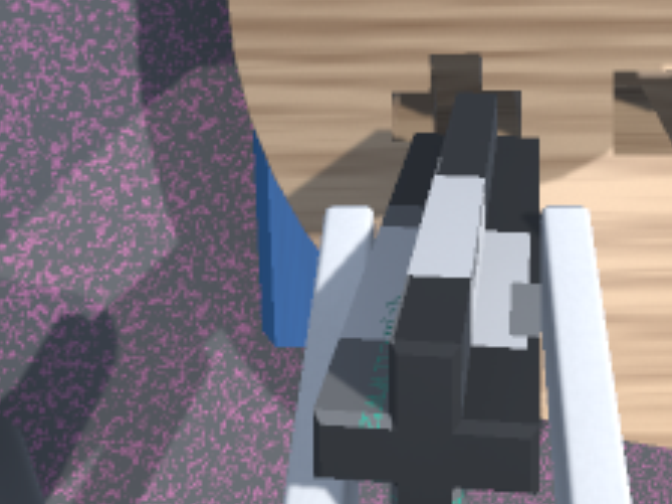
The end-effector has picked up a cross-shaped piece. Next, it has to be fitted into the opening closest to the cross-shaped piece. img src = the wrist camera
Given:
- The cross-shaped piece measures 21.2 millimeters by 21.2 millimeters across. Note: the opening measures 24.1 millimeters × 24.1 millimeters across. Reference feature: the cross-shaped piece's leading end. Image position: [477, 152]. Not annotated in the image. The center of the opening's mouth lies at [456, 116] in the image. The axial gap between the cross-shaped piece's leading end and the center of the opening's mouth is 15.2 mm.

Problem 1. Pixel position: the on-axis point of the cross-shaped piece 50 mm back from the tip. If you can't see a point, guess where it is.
[446, 331]

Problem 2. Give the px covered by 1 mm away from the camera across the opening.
5.2

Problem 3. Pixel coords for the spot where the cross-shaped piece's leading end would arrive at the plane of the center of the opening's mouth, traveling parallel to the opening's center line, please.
[475, 115]

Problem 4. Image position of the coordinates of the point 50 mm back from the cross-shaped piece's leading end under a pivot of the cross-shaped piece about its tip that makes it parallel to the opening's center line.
[486, 352]

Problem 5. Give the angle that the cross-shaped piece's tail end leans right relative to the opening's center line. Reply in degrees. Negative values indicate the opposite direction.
-5

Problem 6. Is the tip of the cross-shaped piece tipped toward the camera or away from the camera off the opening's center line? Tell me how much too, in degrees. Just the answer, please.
Away, 3°

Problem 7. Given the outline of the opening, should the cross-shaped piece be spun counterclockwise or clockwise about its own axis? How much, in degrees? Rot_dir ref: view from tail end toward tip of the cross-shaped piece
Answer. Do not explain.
Counterclockwise, 1°

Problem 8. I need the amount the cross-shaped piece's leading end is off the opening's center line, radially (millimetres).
3.6 mm
